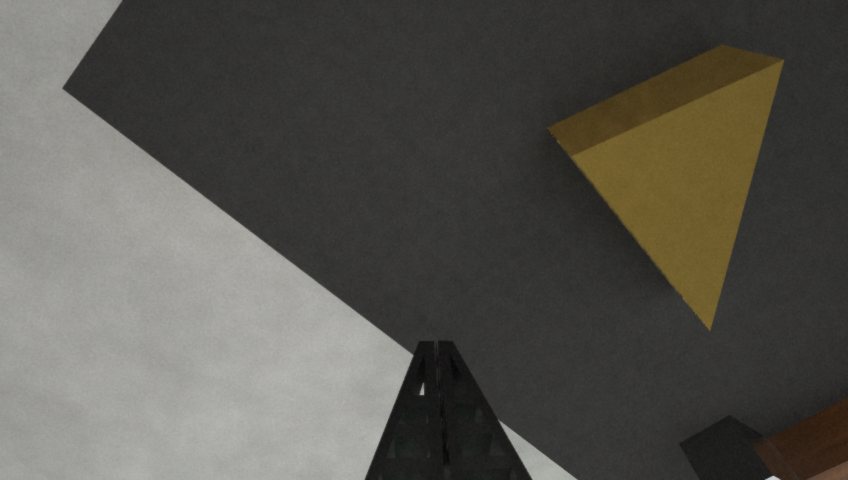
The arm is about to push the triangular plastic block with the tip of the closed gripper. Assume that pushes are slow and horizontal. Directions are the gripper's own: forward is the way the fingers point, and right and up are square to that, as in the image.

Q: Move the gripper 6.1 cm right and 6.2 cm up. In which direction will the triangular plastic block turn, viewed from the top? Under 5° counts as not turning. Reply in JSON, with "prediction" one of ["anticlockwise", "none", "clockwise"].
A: {"prediction": "none"}

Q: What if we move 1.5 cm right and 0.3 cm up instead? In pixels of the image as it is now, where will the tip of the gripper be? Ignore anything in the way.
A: [479, 349]

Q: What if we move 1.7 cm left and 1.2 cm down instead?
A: [388, 377]
